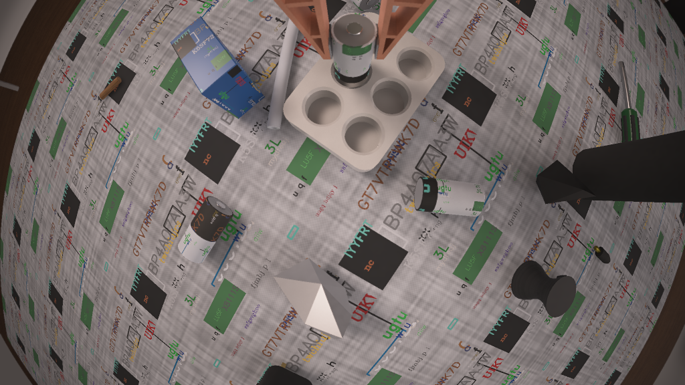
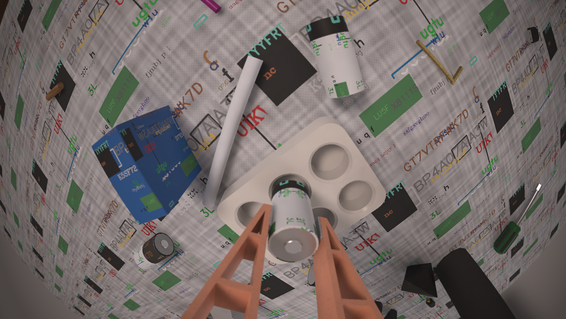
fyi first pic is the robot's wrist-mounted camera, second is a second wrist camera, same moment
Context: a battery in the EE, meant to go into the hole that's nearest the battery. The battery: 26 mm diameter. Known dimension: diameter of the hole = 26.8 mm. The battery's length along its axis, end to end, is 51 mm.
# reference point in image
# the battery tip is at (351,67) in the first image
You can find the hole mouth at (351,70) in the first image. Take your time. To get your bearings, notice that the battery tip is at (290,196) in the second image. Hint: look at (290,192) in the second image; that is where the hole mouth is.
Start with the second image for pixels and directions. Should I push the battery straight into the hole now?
Yes. It's lined up and straight, so slide it straight in.
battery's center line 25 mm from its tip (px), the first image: (352,50)
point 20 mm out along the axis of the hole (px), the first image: (352,57)
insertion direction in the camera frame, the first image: [-0.03, 0.00, 1.00]
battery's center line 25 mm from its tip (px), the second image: (291,217)
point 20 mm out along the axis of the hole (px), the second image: (290,208)
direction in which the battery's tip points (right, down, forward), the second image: [-0.04, -0.35, 0.94]
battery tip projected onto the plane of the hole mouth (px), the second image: (290,193)
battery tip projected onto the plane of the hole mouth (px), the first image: (351,70)
